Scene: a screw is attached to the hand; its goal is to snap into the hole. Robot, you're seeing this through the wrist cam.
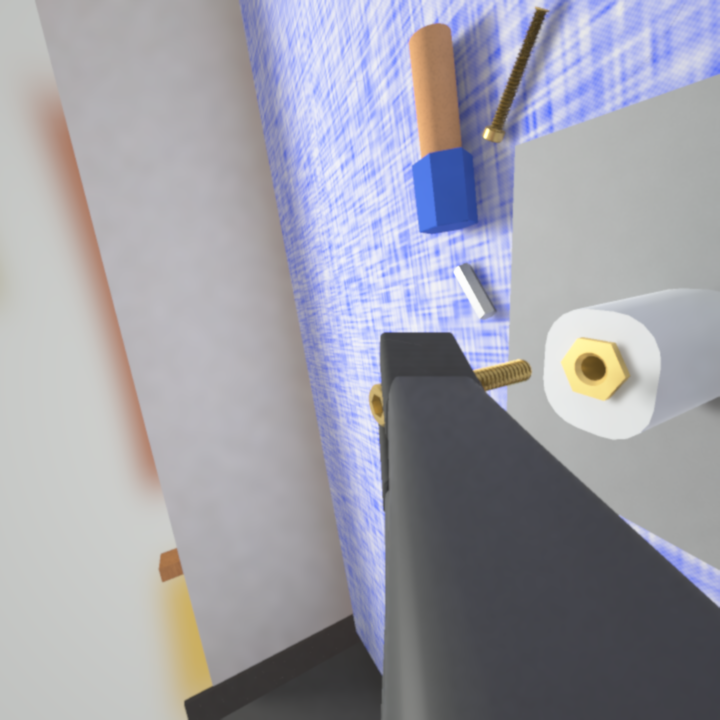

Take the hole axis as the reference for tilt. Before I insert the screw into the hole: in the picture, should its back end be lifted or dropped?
Dropped
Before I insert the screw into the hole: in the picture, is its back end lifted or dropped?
Lifted
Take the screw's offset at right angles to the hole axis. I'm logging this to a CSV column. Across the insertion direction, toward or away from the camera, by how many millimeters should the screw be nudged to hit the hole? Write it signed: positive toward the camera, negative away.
6
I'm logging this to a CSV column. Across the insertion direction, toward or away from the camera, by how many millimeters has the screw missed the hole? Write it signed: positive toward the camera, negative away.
-6
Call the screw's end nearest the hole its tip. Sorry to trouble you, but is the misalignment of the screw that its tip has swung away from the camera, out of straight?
Yes
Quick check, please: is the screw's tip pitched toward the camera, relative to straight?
No
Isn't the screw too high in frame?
Yes
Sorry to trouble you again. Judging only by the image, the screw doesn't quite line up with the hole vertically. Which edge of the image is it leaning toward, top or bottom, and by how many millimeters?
Top, 5 mm
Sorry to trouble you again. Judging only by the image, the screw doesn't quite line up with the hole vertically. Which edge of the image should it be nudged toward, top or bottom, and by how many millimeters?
Bottom, 5 mm
